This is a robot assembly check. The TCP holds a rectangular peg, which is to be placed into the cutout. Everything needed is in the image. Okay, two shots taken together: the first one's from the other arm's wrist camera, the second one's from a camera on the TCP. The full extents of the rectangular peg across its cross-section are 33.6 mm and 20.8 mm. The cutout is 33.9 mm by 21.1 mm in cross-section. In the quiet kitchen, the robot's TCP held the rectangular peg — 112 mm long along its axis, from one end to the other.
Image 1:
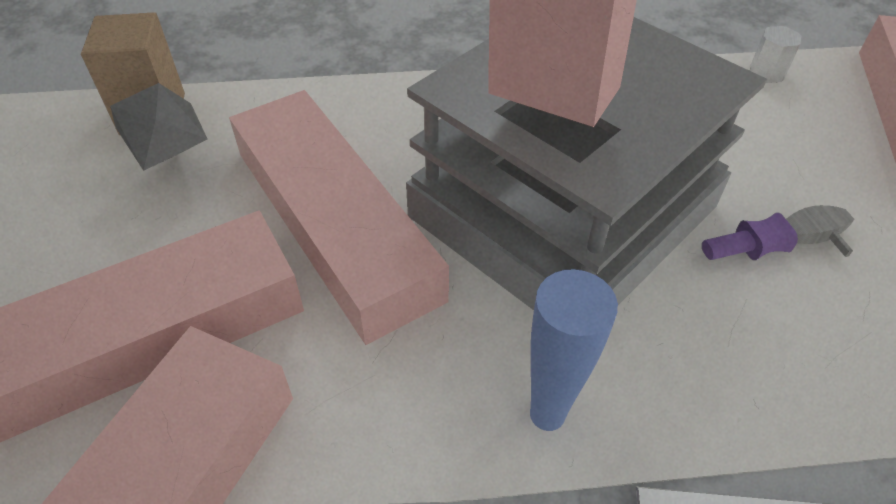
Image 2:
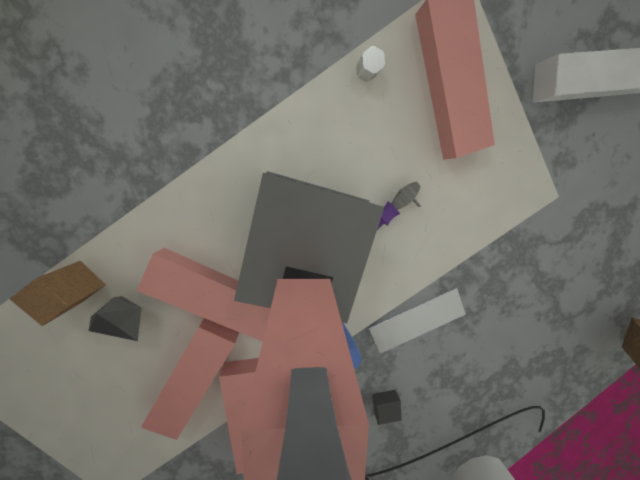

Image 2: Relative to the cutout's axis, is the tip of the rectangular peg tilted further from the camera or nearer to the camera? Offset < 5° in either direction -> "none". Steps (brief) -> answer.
If it were straight, the rectangular peg would be seen about 23° from end-on
It's seen about 23° from end-on
Its tail end leans 23 - 23 = 0°
Answer: none

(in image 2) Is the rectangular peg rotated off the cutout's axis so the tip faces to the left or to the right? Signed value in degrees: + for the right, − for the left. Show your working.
Tip at (303, 293)
50 mm back along its center line: (304, 335)
If it were straight, that would be at (308, 334)
The difference has a component of 4.3 px to the left
At about 2.08 px/mm, that's 4.3 / 2.08 = 2.1 mm
Its tail end leans asin(2.1 / 50) = 2° that way, so its tip points to the right
Answer: 2

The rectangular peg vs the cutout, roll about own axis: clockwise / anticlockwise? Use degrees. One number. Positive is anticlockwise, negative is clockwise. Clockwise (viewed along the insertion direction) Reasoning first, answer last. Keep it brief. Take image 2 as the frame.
Across its tip, its midline runs from (278, 294) to (329, 293)
Matched to the cutout, that would run from (278, 288) to (328, 299)
So it's rolled about 14° anticlockwise
Answer: 14

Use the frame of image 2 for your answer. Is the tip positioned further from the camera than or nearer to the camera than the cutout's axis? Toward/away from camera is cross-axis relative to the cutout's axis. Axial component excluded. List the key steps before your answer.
Image 2: tip at (303, 293), cutout at (306, 285)
Image 1: tip at (554, 90), cutout at (556, 120)
Let g be the gap along the axis, d the offset away from image 2's camera, and s the offset to the right in image 2
s ≈ -2.1 mm
In image 2 it looks 5.0 mm out along the axis: 0.37 g + 0.93 d + 0.01 s = 5.0
In image 1 it looks 8.6 mm out along the axis: 0.78 g - 0.62 d - 0.12 s = 8.6
Solving: g = 11.4 mm, d = 0.9 mm
Answer: Further
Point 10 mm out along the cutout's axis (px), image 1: (561, 94)
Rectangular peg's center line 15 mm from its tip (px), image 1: (558, 46)
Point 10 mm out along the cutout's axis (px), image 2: (306, 291)
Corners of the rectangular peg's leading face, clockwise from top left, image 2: (277, 279), (330, 278), (329, 308), (278, 308)
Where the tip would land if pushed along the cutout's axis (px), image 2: (303, 287)
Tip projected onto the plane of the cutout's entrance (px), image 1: (549, 120)

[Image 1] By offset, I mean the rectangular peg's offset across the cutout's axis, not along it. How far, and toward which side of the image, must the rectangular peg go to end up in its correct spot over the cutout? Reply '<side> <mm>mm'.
right 2.3mm

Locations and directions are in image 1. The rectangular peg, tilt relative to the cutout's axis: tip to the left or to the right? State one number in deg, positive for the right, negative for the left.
2

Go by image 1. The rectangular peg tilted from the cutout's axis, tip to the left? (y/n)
No
